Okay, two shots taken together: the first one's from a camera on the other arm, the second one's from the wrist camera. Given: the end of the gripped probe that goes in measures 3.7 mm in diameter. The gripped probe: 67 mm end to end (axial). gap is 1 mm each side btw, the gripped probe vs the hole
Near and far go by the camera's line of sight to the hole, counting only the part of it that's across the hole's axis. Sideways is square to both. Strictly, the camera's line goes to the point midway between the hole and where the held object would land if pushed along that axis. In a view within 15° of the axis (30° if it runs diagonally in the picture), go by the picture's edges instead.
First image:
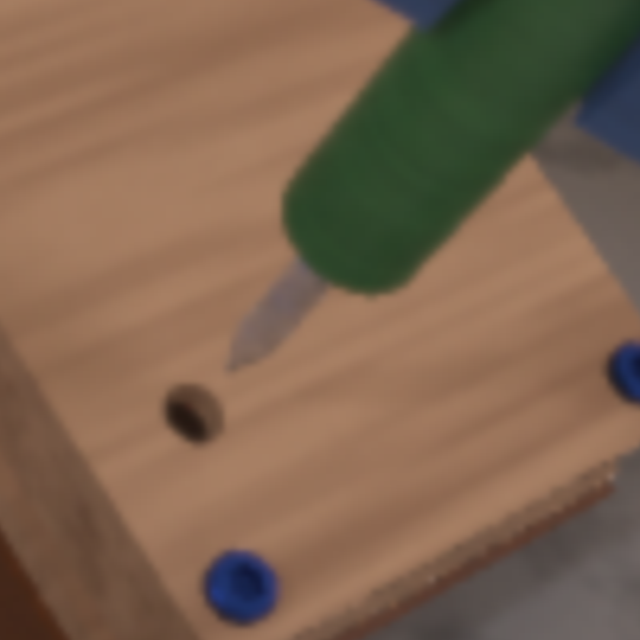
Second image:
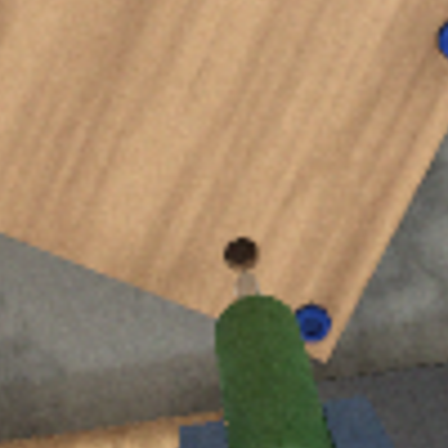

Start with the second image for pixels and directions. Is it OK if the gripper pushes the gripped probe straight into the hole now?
Yes. It's lined up and straight, so push it straight in.
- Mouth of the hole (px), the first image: (194, 413)
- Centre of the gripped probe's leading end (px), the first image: (228, 370)
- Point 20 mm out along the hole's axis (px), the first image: (294, 299)
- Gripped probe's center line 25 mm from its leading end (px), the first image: (362, 214)
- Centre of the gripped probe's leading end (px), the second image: (244, 271)
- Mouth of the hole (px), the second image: (241, 254)
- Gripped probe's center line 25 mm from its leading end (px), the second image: (258, 339)
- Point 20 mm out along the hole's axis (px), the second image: (252, 304)
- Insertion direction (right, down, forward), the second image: [-0.06, -0.33, 0.94]
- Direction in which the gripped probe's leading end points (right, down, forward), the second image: [-0.06, -0.33, 0.94]
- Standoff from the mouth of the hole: 7.4 mm
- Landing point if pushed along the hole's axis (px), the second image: (240, 254)
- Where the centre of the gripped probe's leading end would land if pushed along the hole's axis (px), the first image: (193, 410)

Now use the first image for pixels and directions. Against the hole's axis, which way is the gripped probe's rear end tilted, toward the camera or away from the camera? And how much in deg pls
0 deg
